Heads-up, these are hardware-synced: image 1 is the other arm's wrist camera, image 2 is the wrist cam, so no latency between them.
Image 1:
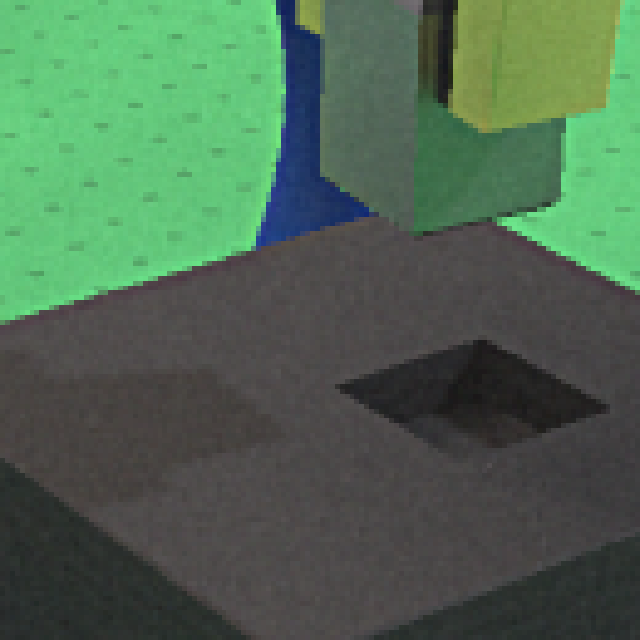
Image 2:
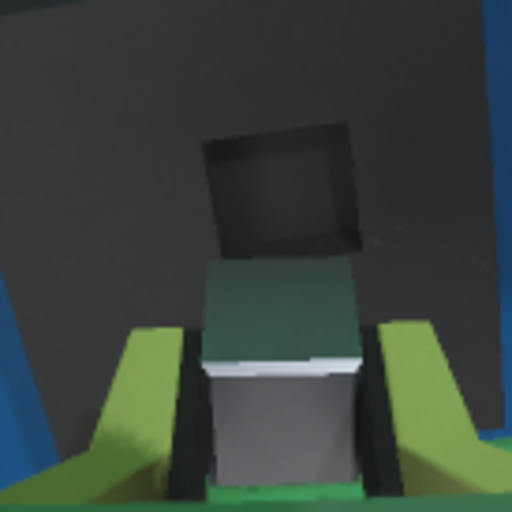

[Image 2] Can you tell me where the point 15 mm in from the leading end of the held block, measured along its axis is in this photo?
[282, 390]
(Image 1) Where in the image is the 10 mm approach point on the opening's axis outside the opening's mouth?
[477, 302]
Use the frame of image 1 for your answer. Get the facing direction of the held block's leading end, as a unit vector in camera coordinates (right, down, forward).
[0.01, 0.86, 0.50]
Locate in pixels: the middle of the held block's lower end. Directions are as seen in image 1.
[438, 196]
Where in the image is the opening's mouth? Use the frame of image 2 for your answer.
[283, 198]
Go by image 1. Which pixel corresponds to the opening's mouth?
[472, 397]
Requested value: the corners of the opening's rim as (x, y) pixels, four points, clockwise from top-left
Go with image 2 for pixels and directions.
[200, 141], [347, 121], [363, 252], [224, 270]
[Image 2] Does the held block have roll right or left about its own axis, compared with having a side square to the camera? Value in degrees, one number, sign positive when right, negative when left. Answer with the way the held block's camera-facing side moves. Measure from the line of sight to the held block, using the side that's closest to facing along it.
0
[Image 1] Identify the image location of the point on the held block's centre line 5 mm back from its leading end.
[440, 145]
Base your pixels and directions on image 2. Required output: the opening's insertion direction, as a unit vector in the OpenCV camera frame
[-0.06, -0.51, 0.86]
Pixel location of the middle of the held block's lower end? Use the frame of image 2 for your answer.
[280, 313]
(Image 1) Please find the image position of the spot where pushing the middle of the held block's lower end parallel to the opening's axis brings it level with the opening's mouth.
[427, 403]
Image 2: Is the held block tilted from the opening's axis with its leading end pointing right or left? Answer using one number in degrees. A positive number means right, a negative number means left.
0
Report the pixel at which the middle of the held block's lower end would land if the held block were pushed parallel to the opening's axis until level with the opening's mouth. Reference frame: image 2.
[278, 229]
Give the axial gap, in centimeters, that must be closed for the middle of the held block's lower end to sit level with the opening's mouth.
2.1 cm
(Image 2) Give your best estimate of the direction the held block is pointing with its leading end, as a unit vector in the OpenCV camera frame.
[-0.06, -0.53, 0.85]
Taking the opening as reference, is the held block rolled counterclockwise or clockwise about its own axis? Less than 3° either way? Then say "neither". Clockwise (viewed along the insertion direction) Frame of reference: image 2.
clockwise
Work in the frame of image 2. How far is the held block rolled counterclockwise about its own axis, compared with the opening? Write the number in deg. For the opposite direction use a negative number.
-7
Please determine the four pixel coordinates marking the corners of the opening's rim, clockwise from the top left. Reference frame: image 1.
[332, 386], [482, 337], [613, 408], [460, 463]
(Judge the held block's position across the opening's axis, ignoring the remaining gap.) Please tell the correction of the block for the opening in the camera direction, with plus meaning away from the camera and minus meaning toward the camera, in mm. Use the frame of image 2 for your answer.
-4 mm
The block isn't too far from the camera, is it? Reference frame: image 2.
Yes, it is.
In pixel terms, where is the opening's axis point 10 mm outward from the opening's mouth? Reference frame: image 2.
[285, 233]
